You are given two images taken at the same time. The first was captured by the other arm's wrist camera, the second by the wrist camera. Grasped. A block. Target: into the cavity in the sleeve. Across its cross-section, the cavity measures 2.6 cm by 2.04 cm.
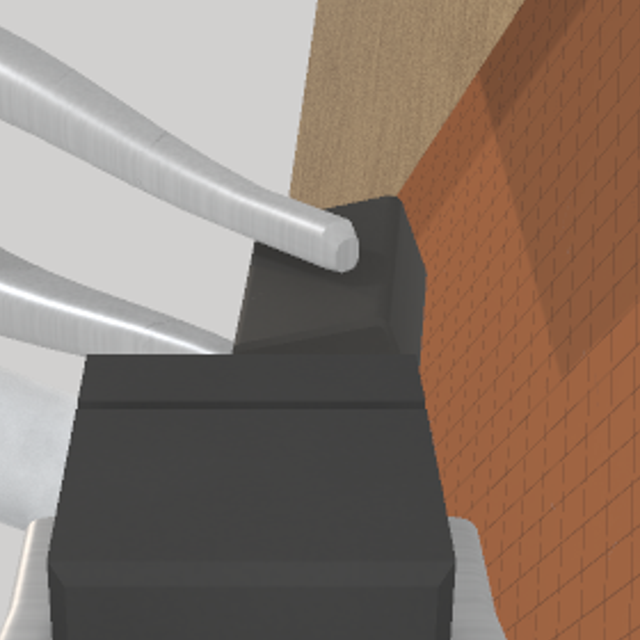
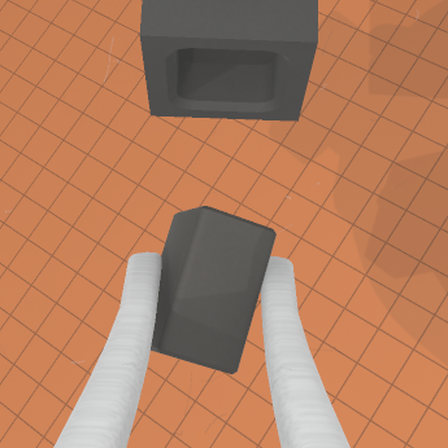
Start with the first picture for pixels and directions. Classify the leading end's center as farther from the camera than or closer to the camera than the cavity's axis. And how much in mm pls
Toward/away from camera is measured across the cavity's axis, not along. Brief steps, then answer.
The first picture: leading end at (324, 379), cavity at (251, 475)
The second picture: leading end at (224, 220), cavity at (226, 82)
Let g be the gap along the axis, d the offset away from the first picture's camera, and s the offset to the right in the first picture
s ≈ 9.6 mm
In the first picture it looks 12.5 mm out along the axis: 0.51 g - 0.86 d + 0.04 s = 12.5
In the second picture it looks 27.2 mm out along the axis: 0.91 g + 0.02 d + 0.42 s = 27.2
Solving: g = 25.4 mm, d = 1.0 mm
Answer: 1.0 mm farther

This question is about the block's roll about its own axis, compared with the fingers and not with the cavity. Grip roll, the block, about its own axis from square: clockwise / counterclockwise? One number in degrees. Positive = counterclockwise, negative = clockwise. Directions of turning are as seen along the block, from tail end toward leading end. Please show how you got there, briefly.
Across its leading end, its midline runs from (253, 392) to (397, 366)
Square in the fingers, that would run from (248, 375) to (401, 384)
So it's rolled about 18° clockwise
Answer: -18

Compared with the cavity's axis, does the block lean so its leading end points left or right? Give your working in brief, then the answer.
Leading end at (324, 379)
20 mm back along its center line: (337, 284)
If it were straight, that would be at (319, 314)
The difference has a component of 19.3 px right
At about 7.11 px/mm, that's 19.3 / 7.11 = 2.7 mm
Its tail end leans asin(2.7 / 20) = 8° that way, so its leading end points left
Answer: left

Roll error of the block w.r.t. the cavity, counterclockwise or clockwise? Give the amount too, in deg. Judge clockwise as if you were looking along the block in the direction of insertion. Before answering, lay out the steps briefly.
Across its leading end, its midline runs from (253, 392) to (397, 366)
Matched to the cavity, that would run from (248, 374) to (400, 385)
So it's rolled about 19° clockwise
Answer: 19° clockwise

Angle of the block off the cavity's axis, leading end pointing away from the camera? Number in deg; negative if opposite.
14

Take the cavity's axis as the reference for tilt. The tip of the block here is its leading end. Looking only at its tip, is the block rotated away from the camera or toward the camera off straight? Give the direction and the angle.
Away from the camera, 14°
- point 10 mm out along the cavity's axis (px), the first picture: (251, 433)
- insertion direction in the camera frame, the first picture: [0.00, 0.48, -0.88]
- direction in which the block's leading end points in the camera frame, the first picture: [-0.12, 0.68, -0.72]
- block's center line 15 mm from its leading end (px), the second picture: (202, 294)
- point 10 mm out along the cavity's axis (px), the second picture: (225, 129)
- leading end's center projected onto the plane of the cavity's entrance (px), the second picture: (228, 102)
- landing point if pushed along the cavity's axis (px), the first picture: (332, 479)

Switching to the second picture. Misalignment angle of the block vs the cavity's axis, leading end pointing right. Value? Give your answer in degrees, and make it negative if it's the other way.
15

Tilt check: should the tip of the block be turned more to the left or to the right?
left
